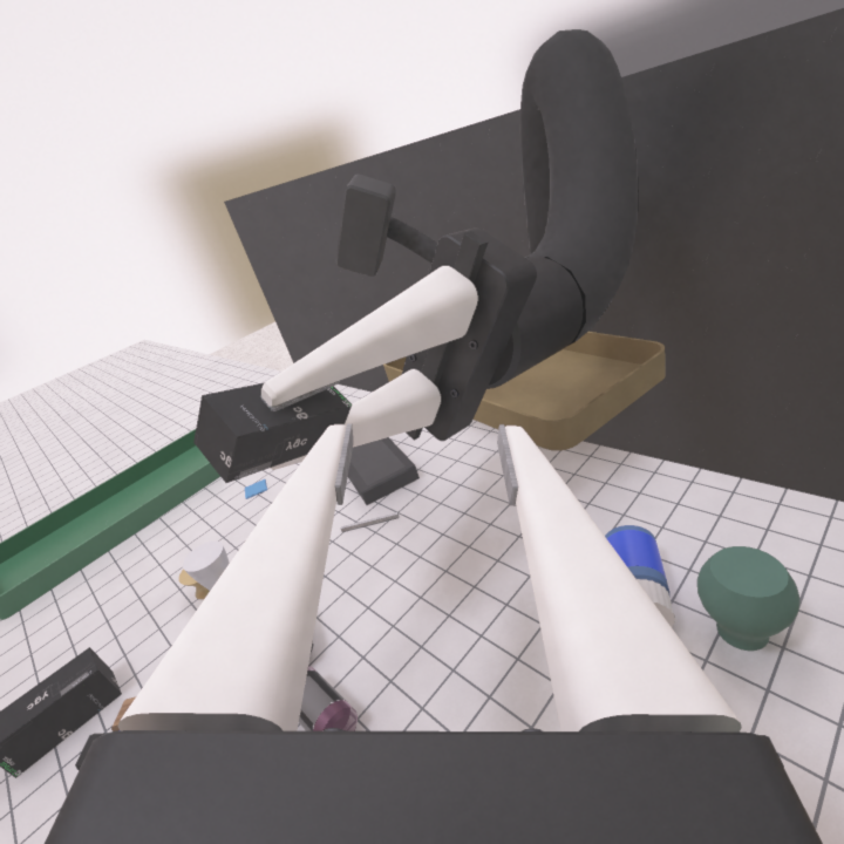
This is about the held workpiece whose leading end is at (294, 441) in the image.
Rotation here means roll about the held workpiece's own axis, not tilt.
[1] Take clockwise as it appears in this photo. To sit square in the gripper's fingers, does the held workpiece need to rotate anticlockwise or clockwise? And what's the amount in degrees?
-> Anticlockwise, 13°
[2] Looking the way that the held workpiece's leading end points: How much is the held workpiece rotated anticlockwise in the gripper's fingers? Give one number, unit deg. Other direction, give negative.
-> 13
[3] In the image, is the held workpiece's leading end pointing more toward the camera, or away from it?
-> Toward
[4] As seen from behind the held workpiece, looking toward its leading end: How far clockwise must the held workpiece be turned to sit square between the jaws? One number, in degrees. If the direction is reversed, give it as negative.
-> 13
